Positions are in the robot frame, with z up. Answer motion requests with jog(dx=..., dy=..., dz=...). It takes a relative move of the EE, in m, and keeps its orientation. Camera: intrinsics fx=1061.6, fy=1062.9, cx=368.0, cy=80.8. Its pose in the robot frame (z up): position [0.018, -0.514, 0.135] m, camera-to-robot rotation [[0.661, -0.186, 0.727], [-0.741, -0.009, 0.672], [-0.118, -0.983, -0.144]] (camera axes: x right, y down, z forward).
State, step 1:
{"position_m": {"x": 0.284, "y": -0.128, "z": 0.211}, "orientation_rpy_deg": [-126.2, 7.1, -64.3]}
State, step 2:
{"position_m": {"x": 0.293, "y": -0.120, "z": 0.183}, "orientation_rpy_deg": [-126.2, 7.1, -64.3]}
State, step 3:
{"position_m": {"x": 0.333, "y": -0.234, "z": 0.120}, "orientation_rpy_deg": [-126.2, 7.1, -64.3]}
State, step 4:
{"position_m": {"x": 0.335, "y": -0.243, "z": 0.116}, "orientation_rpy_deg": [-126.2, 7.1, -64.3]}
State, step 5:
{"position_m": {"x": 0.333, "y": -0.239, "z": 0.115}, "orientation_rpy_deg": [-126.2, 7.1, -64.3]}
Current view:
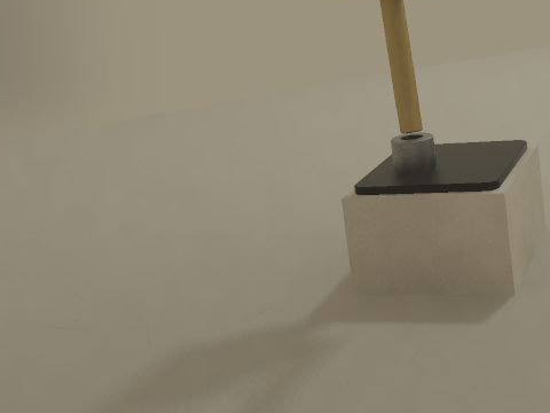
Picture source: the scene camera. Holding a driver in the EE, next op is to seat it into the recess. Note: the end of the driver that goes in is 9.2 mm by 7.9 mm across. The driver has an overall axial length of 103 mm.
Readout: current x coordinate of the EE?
0.333 m

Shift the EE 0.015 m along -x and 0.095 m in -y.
jog(dx=-0.015, dy=-0.095, dz=0.000)
